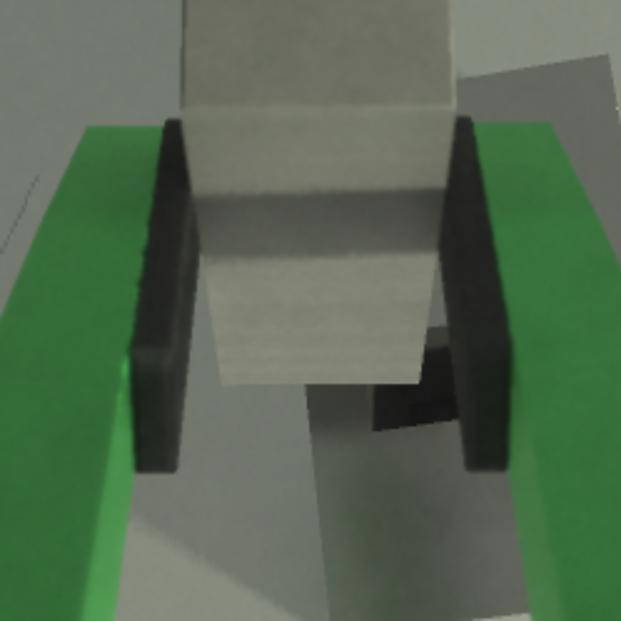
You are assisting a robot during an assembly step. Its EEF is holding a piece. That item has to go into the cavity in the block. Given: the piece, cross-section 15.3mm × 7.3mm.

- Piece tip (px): (319, 340)
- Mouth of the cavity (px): (463, 370)
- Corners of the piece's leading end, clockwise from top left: (222, 296), (416, 295), (419, 384), (221, 385)
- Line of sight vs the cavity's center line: 15°
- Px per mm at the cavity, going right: 12.3
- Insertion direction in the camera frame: [0.20, 0.32, 0.93]
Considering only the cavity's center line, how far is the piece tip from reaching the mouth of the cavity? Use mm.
Hard to tell from nearly end-on: about 0 to 16 mm. A side view would settle it.
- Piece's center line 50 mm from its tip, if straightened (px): (155, 130)
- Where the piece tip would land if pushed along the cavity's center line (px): (340, 366)
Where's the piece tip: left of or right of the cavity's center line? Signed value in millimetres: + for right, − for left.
-10.1
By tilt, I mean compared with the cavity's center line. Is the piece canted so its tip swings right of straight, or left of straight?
Left
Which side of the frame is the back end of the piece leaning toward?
Right
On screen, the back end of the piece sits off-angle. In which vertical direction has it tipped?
Up
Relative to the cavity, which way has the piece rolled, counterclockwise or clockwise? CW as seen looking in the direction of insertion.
Clockwise
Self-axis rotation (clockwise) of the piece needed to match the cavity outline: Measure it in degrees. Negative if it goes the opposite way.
-5
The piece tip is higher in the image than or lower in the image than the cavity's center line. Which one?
Higher
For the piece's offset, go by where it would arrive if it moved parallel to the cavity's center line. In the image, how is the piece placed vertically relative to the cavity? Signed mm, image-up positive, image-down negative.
+0.8 mm
